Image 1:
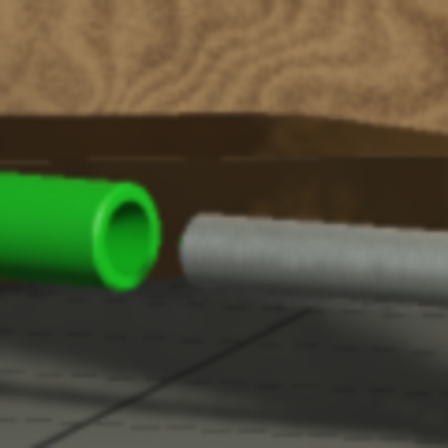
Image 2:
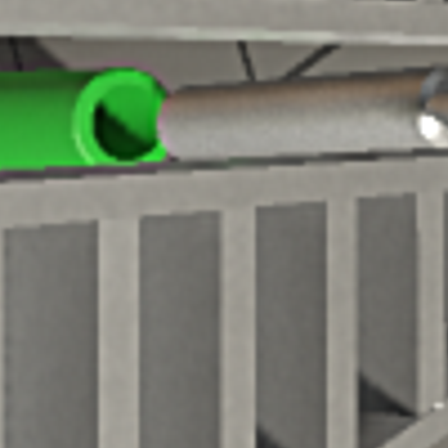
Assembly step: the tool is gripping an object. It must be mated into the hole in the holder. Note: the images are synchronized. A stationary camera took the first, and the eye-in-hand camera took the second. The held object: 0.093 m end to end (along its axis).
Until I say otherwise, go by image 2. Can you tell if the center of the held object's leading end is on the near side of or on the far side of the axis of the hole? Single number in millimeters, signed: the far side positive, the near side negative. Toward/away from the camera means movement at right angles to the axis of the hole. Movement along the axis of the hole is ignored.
0.7

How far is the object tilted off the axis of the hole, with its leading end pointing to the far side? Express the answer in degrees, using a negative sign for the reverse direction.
0.5

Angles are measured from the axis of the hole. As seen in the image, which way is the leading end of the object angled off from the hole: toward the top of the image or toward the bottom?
bottom

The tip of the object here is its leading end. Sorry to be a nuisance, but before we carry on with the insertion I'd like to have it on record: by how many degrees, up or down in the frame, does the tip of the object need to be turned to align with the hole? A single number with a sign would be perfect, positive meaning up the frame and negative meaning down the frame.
+2.1°
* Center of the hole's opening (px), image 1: [128, 237]
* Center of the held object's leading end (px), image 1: [196, 250]
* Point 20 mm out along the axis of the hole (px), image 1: [269, 250]
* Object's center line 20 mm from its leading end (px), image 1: [344, 261]
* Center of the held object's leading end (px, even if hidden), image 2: [187, 123]
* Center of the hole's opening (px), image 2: [128, 122]
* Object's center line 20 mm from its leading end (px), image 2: [307, 116]
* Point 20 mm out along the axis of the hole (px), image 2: [241, 122]
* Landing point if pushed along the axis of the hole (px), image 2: [134, 123]
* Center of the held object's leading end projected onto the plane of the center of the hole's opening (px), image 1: [127, 243]
